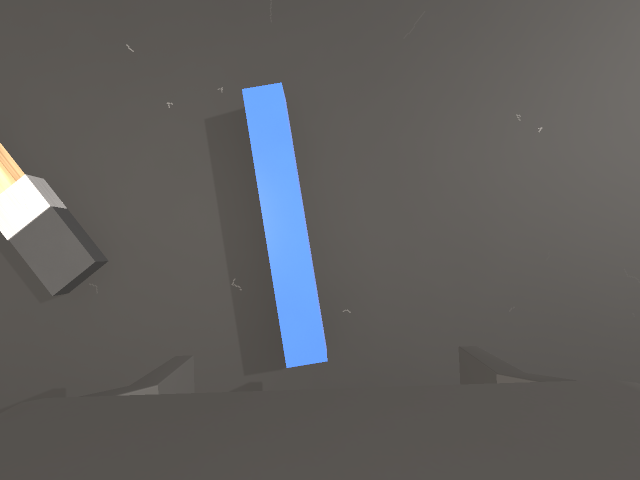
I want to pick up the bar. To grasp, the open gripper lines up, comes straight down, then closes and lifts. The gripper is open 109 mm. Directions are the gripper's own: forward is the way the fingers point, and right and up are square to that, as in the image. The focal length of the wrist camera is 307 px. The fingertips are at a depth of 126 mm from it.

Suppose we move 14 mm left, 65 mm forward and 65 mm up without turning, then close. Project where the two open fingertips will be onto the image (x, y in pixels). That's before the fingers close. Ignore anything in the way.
(212, 232) and (385, 226)

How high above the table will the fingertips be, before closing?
11 mm

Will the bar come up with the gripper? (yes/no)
yes

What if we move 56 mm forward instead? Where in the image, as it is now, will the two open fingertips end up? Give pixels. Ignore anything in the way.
(233, 340) and (417, 333)

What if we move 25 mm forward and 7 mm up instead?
(215, 344) and (435, 337)

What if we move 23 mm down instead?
(195, 436) and (462, 427)

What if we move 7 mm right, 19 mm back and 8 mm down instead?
(193, 426) and (506, 416)
